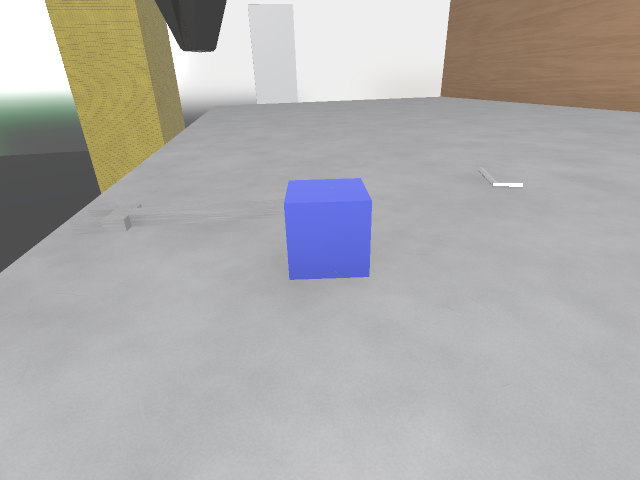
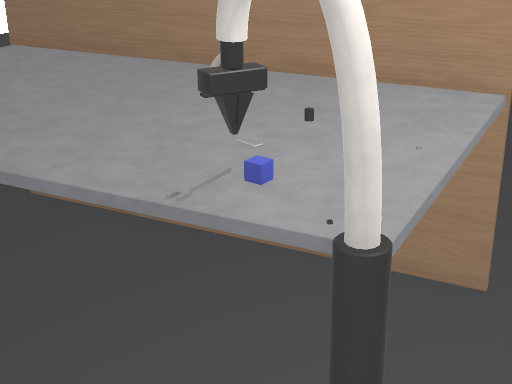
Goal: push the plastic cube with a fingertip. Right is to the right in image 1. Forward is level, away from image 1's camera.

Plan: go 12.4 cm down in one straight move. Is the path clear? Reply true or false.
false
